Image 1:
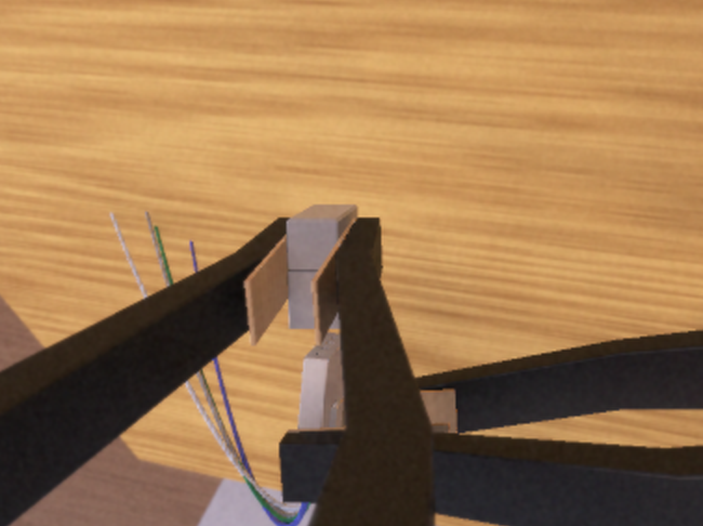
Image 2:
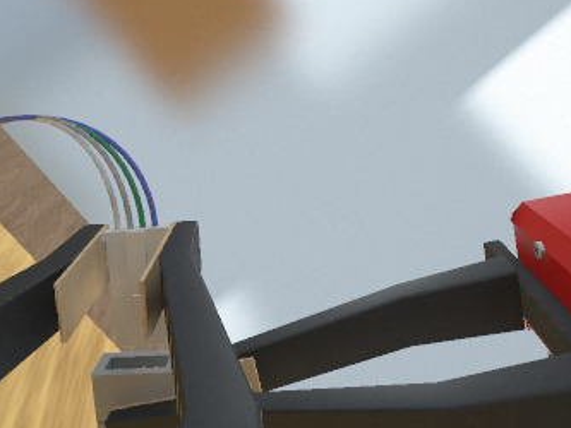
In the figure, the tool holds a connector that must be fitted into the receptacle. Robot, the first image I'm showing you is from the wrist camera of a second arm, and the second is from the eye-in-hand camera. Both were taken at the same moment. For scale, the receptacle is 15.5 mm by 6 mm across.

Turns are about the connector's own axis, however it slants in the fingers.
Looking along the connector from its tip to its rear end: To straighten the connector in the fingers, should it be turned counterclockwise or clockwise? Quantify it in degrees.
5° counterclockwise
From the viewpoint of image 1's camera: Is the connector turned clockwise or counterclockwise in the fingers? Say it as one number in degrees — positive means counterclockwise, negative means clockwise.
-5
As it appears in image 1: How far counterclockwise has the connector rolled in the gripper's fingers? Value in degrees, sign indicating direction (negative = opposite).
-5
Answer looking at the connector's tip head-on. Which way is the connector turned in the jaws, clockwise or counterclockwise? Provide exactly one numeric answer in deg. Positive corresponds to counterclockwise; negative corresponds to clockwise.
-5
